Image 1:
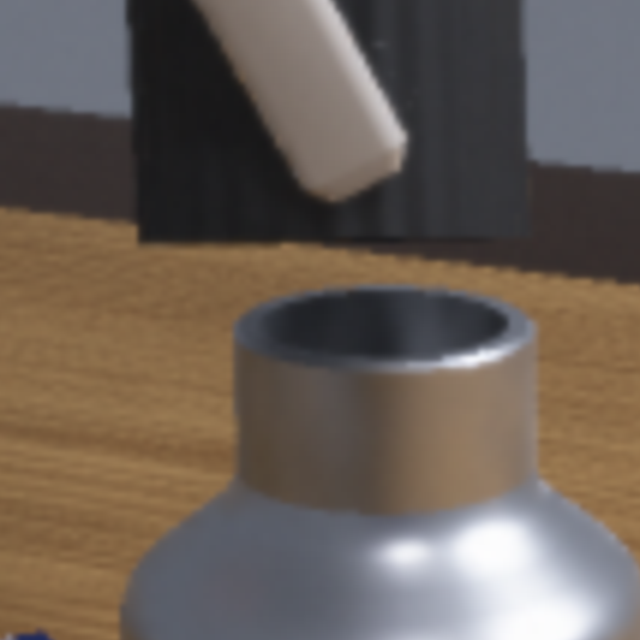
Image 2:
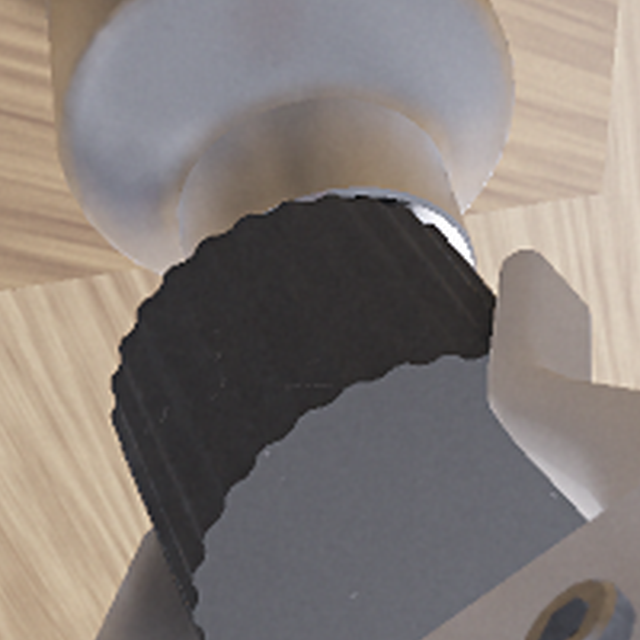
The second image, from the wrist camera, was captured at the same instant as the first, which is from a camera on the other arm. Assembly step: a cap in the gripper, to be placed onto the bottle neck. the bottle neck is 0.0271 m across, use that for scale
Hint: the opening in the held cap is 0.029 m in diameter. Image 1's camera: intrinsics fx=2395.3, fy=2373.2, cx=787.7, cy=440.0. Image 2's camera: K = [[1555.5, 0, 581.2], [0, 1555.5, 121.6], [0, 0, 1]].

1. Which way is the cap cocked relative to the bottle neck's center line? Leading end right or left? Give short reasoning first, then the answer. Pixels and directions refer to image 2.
Leading end at (302, 361)
20 mm back along its center line: (387, 501)
If it were straight, that would be at (342, 544)
The difference has a component of 53.1 px right
At about 12.78 px/mm, that's 53.1 / 12.78 = 4.2 mm
Its tail end leans asin(4.2 / 20) = 12° that way, so its leading end points left
Answer: Left

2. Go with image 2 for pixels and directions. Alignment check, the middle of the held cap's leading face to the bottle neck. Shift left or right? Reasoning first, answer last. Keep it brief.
Leading end at (302, 361), bottle neck at (339, 299)
Gap along the axis ≈ 8.3 mm
Pushed straight on, it lands at (288, 296)
Its miss has a component of 48.9 px left
Scale that way ≈ 10.83 px/mm
Offset = 48.9 / 10.83 = 4.5 mm
Answer: Right

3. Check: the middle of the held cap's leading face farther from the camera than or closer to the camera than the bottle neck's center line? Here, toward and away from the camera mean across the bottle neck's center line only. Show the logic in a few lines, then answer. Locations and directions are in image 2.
Image 2: leading end at (302, 361), bottle neck at (339, 299)
Image 1: leading end at (337, 241), bottle neck at (385, 322)
Let g be the gap along the axis, d the offset away from image 2's camera, and s the offset to the right in image 2
s ≈ -4.5 mm
In image 2 it looks 4.5 mm out along the axis: 0.72 g + 0.69 d + 0.01 s = 4.5
In image 1 it looks 7.2 mm out along the axis: 0.96 g - 0.14 d + 0.24 s = 7.2
Solving: g = 8.3 mm, d = -2.1 mm
Answer: Closer

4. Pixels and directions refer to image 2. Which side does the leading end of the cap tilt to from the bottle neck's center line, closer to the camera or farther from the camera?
Farther
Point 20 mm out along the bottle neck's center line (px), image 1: (382, 105)
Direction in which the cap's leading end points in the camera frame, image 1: [0.03, 1.00, 0.08]
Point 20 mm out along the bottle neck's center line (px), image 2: (381, 464)
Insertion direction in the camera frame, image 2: [-0.29, -0.62, 0.73]
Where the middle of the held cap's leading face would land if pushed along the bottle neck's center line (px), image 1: (338, 331)

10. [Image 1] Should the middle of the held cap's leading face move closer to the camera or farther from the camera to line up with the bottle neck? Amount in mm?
Farther, 2.8 mm
